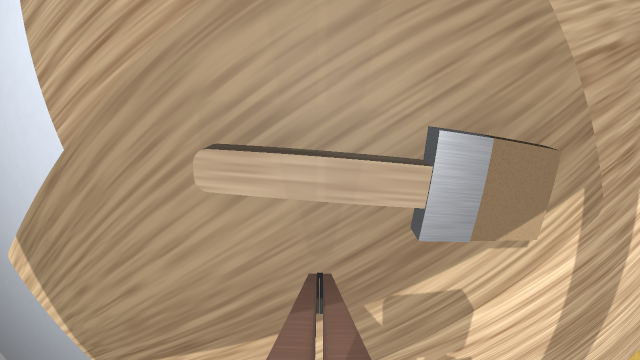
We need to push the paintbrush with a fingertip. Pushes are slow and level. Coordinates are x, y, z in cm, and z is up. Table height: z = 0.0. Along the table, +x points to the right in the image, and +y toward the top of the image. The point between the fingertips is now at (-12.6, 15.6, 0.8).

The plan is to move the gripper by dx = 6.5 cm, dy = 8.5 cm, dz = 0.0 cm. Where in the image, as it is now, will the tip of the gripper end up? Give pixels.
(477, 95)

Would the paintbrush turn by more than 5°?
Yes.
